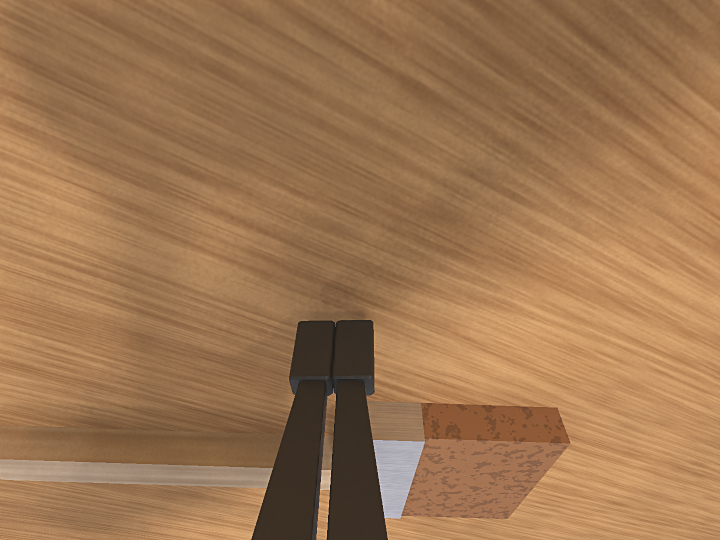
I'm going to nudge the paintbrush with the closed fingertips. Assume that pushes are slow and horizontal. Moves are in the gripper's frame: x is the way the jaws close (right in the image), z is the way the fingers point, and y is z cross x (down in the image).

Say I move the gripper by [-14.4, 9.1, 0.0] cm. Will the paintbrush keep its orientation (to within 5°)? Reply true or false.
false

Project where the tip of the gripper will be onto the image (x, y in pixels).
[6, 478]

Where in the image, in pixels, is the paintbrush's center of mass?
[341, 464]

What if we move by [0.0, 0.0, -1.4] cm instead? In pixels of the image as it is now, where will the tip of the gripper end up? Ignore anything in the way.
[333, 376]
